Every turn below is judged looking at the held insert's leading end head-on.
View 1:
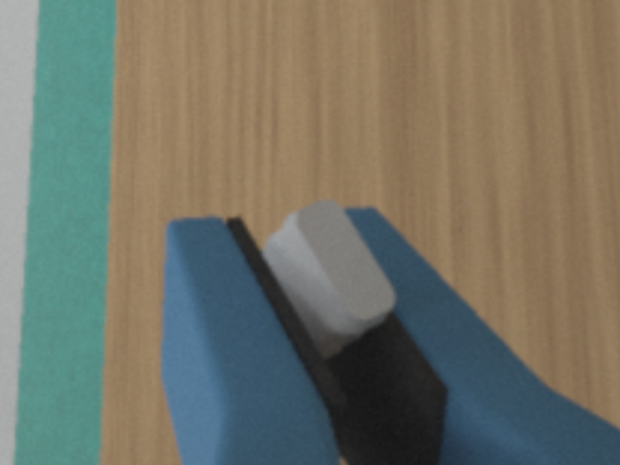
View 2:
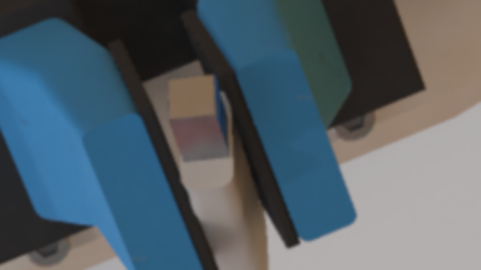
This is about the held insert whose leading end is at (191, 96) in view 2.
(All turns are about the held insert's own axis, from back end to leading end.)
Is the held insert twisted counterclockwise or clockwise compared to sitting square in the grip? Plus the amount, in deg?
19° clockwise
